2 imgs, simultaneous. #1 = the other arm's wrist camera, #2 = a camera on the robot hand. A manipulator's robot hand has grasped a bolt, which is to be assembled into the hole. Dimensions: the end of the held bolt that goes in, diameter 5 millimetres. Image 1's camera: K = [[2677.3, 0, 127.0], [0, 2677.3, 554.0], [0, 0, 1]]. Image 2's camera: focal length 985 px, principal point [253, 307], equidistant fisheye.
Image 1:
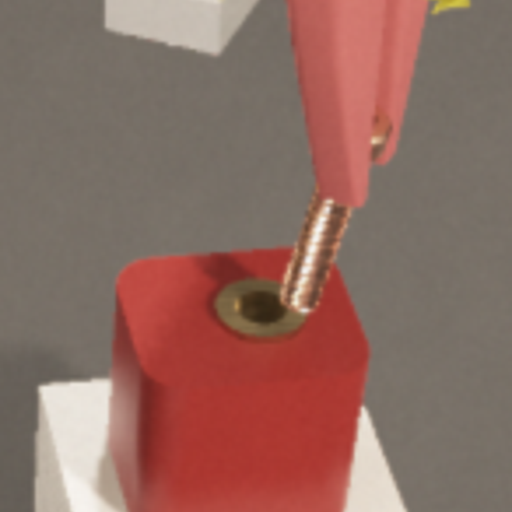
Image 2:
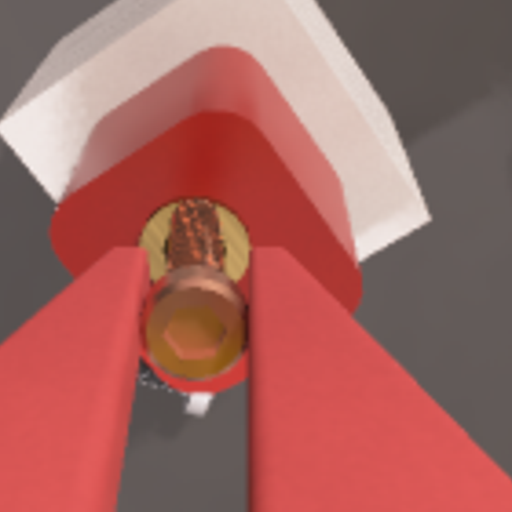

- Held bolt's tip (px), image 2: [195, 222]
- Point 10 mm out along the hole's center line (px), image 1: [268, 242]
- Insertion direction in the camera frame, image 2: [0.00, -0.50, 0.87]
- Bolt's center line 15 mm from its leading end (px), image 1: [328, 211]
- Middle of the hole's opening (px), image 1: [261, 307]
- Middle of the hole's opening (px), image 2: [194, 250]
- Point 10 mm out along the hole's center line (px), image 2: [189, 297]
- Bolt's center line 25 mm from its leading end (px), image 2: [195, 309]
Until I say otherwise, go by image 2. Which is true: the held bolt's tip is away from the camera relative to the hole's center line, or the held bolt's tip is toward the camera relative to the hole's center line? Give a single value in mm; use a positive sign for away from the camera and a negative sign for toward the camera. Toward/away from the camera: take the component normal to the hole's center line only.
-4.8
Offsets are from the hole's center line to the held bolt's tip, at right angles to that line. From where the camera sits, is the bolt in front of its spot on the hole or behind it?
in front
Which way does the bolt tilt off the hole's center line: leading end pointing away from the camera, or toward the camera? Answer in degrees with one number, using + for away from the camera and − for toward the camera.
10.1
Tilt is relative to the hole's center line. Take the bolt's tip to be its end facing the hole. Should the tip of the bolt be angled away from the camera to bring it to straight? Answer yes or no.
no
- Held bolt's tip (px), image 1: [299, 299]
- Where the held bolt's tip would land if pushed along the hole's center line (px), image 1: [296, 319]
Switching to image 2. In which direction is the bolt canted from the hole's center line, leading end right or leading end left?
Left
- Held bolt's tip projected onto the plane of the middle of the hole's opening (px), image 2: [197, 208]
